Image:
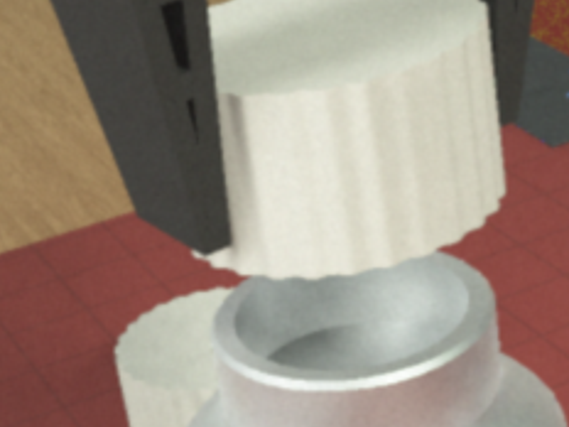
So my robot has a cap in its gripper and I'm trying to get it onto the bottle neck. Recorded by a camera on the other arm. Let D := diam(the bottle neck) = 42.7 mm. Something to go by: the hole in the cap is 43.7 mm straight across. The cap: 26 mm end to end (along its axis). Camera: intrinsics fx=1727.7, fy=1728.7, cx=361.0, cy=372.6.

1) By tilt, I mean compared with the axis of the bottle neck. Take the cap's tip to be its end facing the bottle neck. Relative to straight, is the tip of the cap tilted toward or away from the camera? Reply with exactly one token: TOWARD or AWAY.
TOWARD
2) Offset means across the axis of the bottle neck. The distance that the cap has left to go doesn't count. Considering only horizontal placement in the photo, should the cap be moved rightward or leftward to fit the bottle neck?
It should be moved leftward.
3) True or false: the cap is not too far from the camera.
False
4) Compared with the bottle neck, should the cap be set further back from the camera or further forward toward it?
Further forward
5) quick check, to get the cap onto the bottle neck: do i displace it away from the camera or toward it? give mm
toward the camera, 2.0 mm
